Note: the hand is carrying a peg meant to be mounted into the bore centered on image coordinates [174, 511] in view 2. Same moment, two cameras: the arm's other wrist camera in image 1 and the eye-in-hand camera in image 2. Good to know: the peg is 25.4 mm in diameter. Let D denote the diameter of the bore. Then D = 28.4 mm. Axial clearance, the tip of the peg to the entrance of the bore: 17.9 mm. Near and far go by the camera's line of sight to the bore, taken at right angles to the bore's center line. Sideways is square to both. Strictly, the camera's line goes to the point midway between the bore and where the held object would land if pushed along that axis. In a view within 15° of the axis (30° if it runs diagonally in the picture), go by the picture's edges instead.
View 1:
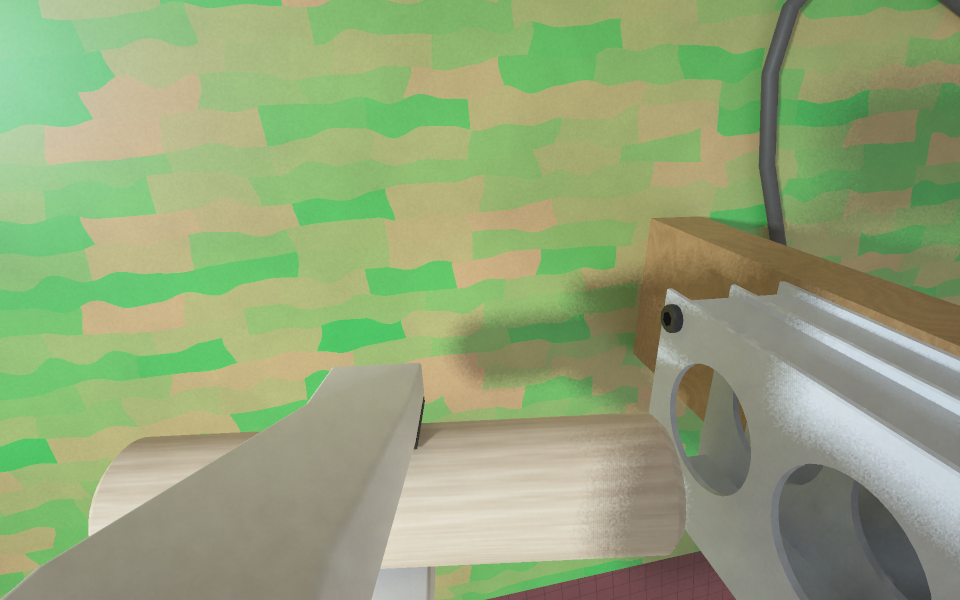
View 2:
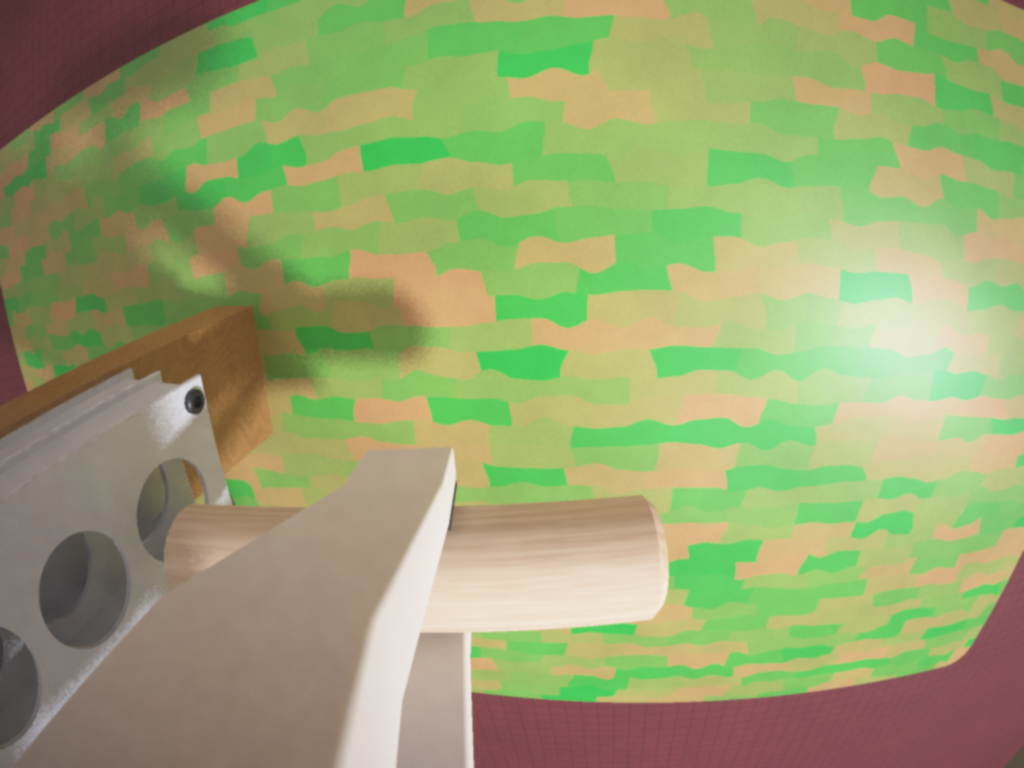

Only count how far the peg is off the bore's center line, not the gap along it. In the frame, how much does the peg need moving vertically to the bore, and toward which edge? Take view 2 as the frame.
10 mm, toward the top edge
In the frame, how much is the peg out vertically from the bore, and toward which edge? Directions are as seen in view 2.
10 mm, toward the bottom edge
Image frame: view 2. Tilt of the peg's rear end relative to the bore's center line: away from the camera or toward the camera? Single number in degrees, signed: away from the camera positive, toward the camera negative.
5
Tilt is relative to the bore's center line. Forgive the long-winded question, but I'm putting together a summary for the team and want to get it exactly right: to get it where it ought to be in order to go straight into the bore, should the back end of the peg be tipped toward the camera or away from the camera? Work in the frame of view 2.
Toward
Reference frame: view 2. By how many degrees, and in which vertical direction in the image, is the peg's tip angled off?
10° down
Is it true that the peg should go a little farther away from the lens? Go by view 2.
Yes
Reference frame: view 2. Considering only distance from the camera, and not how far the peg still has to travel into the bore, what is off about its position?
It is too close to the camera
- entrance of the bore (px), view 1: (705, 427)
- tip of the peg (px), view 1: (663, 479)
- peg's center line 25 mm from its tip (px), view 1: (531, 486)
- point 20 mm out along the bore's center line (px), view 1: (621, 437)
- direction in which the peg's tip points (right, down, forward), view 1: [1.00, -0.05, -0.01]
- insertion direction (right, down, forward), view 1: [0.98, -0.06, 0.18]
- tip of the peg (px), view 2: (191, 557)
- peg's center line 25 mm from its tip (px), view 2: (284, 565)
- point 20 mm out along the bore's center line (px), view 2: (230, 526)
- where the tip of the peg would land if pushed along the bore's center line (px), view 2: (142, 540)
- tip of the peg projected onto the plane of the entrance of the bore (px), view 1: (747, 468)
